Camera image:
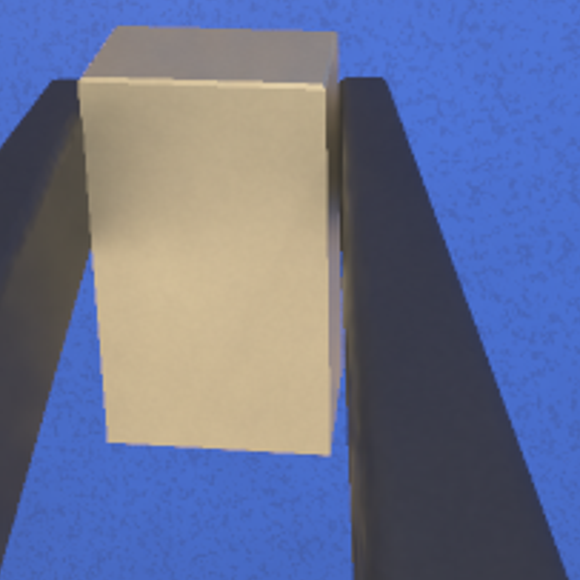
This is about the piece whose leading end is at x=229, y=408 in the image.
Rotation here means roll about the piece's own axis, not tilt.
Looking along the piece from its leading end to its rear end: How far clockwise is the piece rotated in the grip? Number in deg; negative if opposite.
-6
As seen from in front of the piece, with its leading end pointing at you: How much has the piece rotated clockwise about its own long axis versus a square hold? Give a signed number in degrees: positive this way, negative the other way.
-6
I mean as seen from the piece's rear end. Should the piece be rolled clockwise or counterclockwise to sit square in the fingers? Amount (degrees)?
6° counterclockwise
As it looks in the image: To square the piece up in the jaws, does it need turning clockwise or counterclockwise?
Counterclockwise
